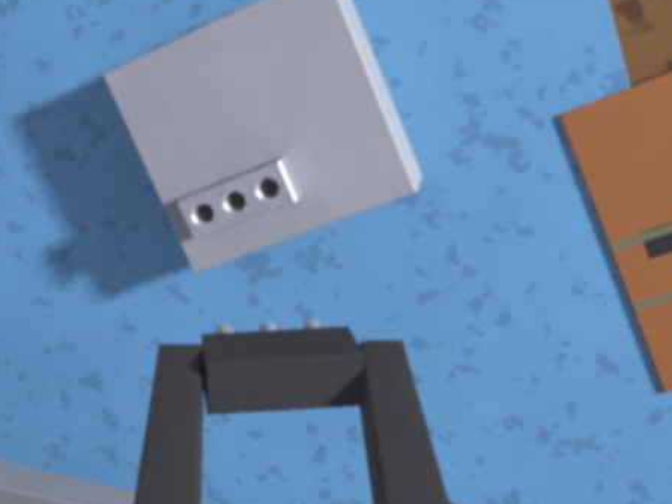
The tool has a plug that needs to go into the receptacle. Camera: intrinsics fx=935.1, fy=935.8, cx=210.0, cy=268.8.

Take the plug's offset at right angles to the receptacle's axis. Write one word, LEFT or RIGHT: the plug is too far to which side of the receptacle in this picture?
RIGHT

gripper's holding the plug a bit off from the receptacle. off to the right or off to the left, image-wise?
to the right

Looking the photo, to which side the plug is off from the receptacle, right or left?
Right

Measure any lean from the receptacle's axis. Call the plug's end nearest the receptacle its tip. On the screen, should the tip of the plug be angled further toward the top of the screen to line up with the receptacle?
Yes

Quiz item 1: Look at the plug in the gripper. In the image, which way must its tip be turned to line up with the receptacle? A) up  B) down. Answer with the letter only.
A

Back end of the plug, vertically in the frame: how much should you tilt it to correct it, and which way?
2°, down

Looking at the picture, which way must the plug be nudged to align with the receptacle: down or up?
Up

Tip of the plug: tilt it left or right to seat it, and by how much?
Right by 19°

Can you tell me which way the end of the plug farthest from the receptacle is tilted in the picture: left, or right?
Right

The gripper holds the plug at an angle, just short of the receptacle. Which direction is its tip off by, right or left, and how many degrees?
Left, 19 degrees

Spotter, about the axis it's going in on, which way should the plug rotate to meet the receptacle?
Counterclockwise
